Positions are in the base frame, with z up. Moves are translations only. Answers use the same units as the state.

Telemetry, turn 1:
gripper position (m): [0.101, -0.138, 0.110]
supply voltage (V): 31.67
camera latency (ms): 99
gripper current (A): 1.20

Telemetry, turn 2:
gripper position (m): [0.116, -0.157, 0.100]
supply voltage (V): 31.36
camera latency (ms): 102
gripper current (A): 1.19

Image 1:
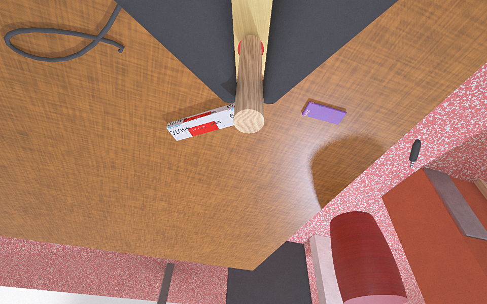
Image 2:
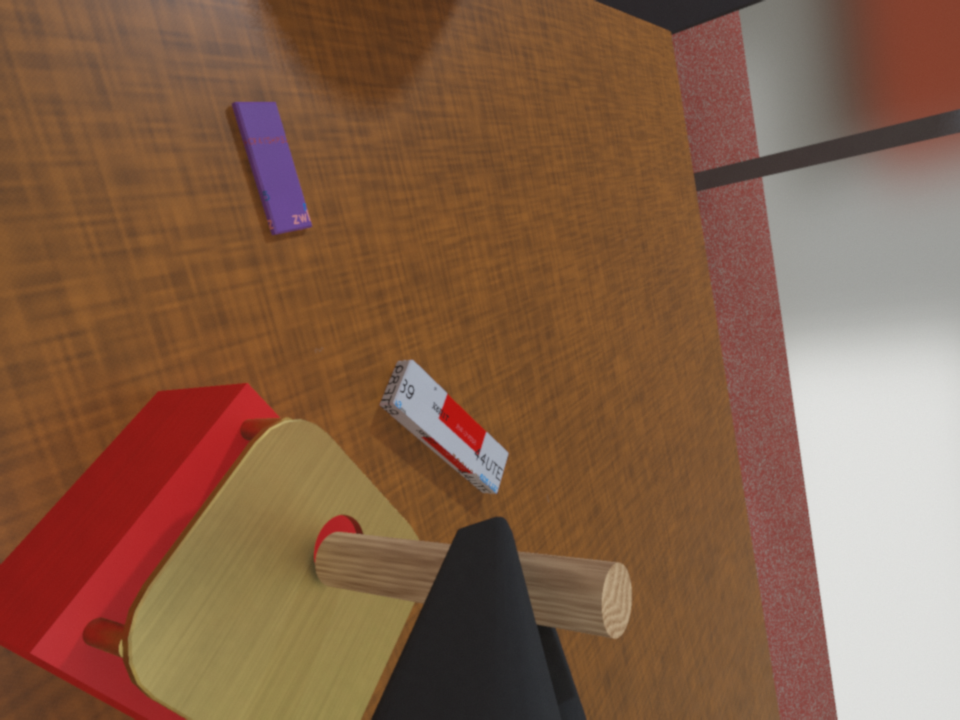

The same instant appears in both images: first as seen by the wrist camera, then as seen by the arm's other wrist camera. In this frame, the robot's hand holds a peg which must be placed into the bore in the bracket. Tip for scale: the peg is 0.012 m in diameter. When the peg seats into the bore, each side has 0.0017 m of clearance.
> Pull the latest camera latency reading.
102 ms
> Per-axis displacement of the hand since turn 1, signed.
[0.015, -0.019, -0.010]
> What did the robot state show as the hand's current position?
[0.116, -0.157, 0.100]
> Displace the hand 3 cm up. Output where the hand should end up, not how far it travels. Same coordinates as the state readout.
[0.116, -0.157, 0.130]
